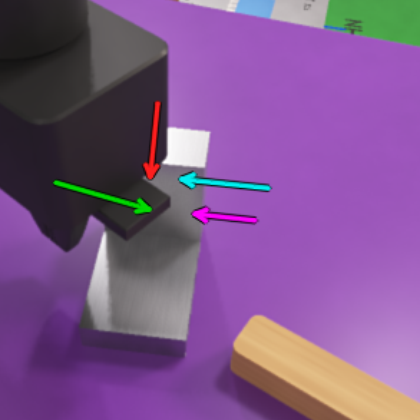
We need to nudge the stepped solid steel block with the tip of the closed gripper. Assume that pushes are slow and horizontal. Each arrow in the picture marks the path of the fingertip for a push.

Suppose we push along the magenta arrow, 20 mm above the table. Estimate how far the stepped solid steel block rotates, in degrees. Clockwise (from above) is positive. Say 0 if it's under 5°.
-25

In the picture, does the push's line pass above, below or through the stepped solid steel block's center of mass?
Above it

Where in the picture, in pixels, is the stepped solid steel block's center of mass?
(150, 229)

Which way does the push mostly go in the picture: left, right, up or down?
left

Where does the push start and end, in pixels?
From (254, 220) to (194, 213)
